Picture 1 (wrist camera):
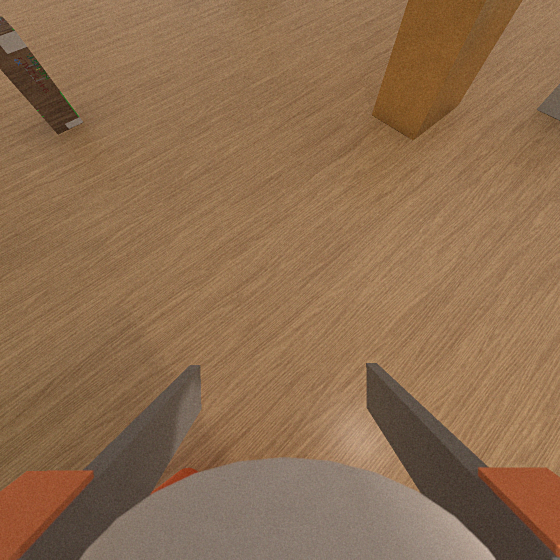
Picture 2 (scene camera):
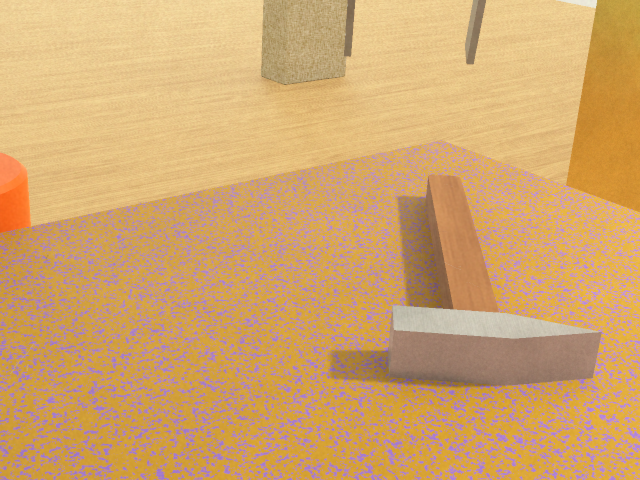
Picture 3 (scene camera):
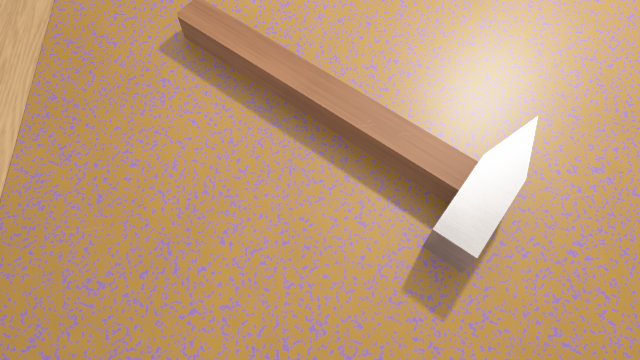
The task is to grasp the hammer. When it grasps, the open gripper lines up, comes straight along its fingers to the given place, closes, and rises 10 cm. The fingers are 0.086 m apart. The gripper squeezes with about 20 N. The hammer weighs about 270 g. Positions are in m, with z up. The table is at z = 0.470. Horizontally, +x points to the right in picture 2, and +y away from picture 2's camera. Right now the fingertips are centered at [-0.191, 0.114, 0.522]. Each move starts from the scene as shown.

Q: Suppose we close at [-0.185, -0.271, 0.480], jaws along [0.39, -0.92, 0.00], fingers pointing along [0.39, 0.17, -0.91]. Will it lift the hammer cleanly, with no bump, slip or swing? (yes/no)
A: no

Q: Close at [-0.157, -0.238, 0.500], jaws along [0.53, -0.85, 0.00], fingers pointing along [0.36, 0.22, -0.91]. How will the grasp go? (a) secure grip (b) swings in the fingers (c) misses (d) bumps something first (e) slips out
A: c
